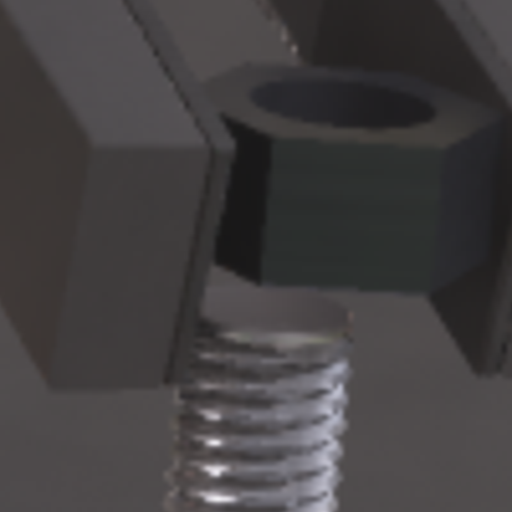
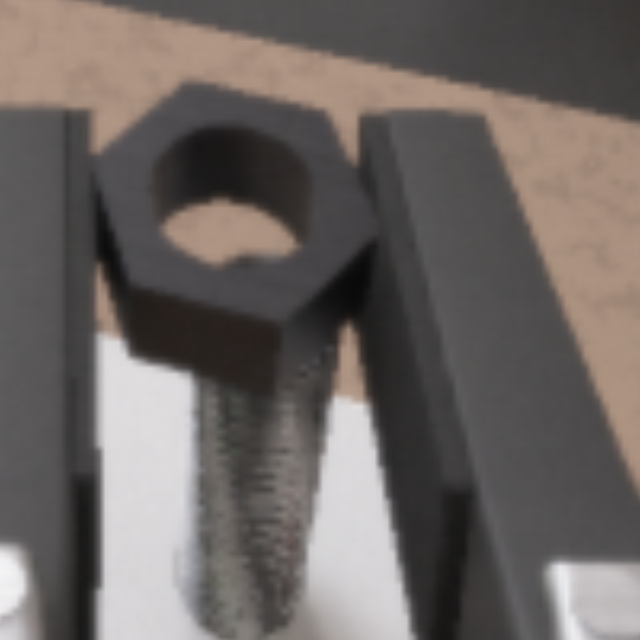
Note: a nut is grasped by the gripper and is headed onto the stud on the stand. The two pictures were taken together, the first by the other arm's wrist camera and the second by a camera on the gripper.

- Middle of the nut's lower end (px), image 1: (327, 251)
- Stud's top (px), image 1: (268, 308)
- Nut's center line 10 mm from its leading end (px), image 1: (342, 106)
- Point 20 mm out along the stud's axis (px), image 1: (296, 17)
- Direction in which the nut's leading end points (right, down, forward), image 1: [-0.10, 0.94, 0.34]
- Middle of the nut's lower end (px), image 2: (226, 271)
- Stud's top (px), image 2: (268, 312)
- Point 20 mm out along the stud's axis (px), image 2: (285, 159)
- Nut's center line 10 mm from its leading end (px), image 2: (232, 195)
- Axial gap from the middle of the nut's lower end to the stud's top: 4 mm
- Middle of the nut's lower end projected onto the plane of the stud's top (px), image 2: (223, 301)
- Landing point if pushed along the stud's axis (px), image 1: (322, 311)
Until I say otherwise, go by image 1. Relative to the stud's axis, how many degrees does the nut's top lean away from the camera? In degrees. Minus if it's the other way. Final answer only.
0
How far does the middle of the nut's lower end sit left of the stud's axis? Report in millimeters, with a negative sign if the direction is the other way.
-4
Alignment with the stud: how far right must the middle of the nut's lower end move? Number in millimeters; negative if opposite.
-4
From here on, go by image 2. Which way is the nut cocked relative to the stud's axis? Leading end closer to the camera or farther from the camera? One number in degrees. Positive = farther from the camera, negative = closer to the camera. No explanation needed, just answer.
0
